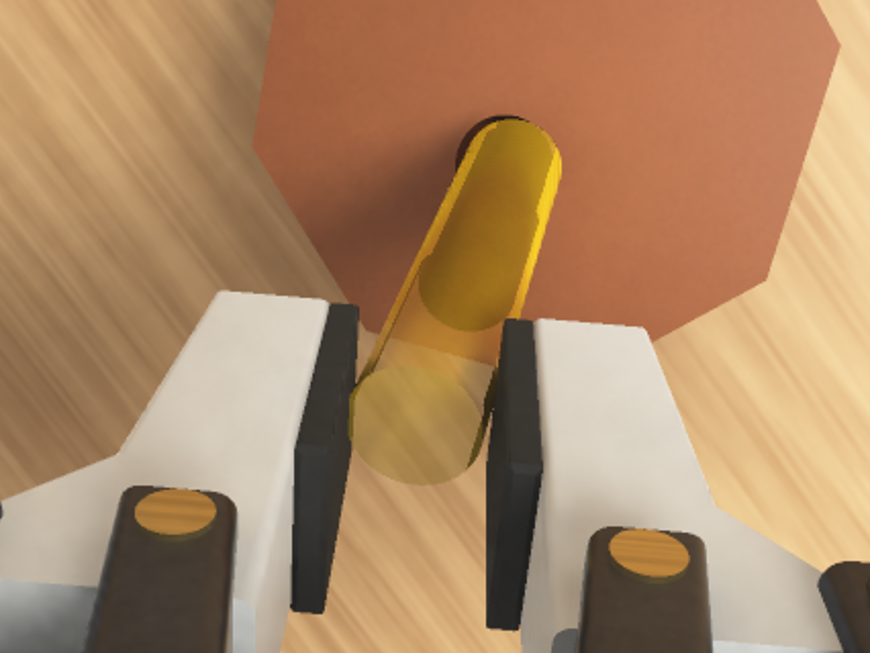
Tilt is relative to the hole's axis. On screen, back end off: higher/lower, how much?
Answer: Lower, 15°
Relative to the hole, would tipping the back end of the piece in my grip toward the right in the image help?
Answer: No
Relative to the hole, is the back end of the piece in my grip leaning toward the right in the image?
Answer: Yes
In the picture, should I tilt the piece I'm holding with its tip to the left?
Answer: No
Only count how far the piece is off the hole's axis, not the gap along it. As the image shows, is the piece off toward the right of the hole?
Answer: Yes
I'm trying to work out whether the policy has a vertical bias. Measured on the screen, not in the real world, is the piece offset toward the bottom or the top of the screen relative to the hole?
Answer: Top
